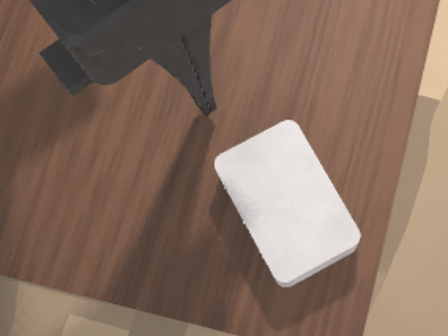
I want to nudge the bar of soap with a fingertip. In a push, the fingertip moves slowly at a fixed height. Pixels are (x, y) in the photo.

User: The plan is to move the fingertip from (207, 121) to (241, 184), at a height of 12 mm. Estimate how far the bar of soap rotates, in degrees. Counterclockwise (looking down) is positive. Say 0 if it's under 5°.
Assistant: 12
